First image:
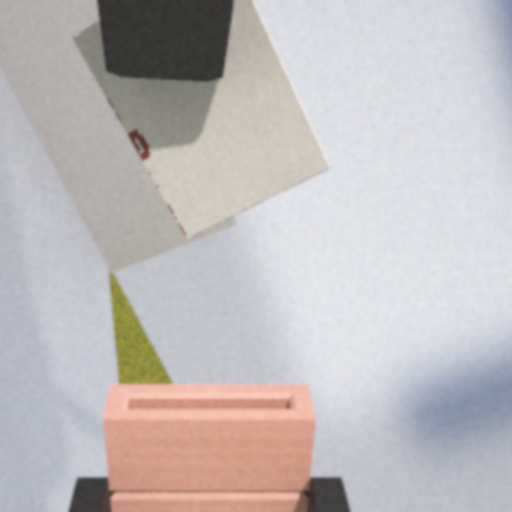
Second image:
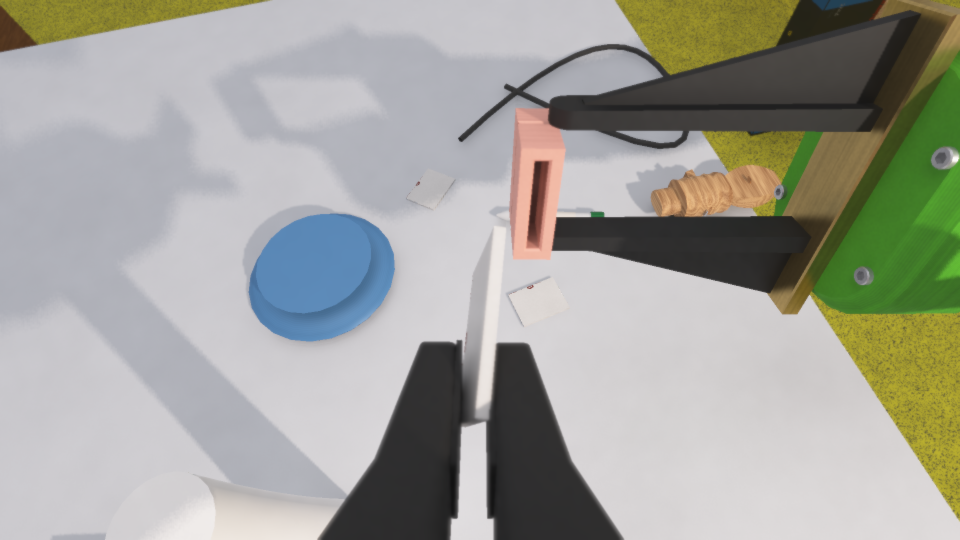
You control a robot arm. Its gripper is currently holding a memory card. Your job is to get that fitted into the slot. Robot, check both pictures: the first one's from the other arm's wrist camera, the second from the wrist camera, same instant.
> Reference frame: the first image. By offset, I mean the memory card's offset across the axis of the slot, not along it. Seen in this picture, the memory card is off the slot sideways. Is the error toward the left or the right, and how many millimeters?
Toward the right, 6.6 mm
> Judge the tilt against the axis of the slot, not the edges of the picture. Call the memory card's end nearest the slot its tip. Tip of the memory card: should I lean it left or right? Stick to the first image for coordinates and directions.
Left.
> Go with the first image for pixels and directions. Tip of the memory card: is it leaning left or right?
Right.
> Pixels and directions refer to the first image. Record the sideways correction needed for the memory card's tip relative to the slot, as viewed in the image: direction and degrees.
Left, 29°
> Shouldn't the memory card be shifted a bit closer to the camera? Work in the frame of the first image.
Yes
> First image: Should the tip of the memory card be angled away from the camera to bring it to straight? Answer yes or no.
yes
